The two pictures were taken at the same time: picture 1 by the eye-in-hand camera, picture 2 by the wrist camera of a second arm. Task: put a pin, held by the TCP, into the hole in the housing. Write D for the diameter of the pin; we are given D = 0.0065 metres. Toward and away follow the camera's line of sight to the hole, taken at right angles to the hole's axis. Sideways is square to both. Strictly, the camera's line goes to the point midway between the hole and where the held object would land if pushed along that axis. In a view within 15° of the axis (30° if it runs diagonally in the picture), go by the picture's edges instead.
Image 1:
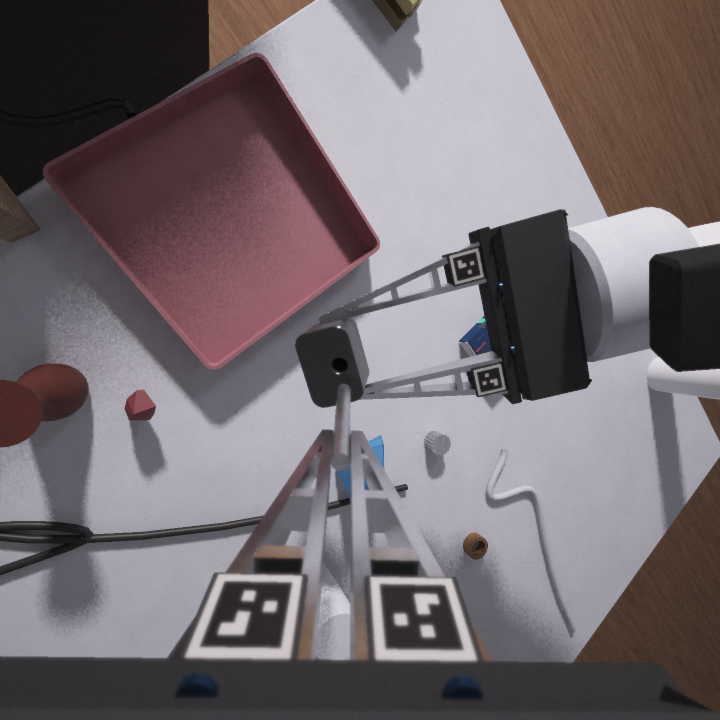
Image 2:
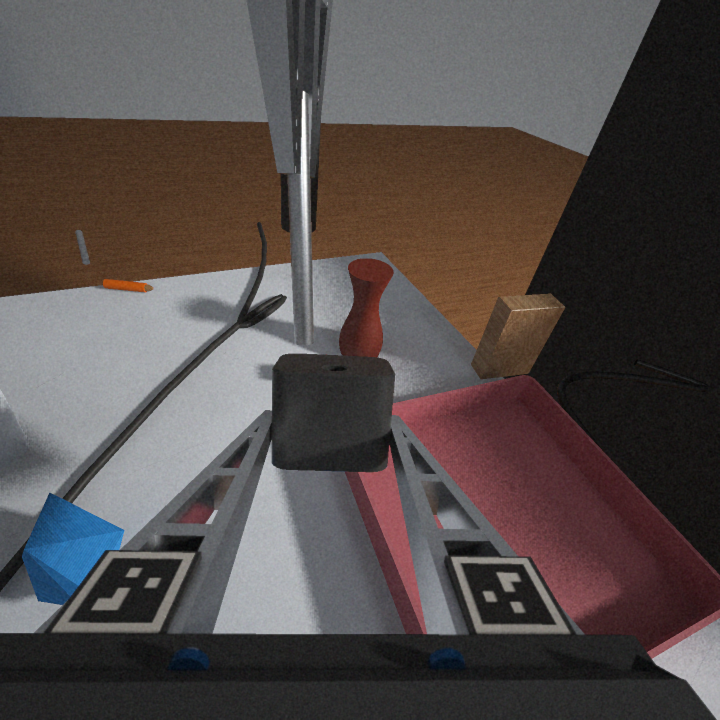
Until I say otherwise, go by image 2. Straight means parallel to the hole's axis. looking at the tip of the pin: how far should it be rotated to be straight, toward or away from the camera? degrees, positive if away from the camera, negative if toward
-8°

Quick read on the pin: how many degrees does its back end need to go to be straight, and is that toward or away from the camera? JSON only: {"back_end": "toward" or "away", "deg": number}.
{"back_end": "away", "deg": 8}
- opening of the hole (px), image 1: (339, 365)
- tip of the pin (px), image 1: (343, 389)
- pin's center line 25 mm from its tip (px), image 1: (343, 408)
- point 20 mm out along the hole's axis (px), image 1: (332, 377)
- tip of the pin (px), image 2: (304, 342)
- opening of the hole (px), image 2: (334, 367)
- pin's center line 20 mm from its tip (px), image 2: (302, 282)
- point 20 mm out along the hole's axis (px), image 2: (337, 309)
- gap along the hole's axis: 8.4 mm
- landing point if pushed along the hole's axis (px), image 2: (303, 366)
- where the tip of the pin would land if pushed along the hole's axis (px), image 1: (346, 384)
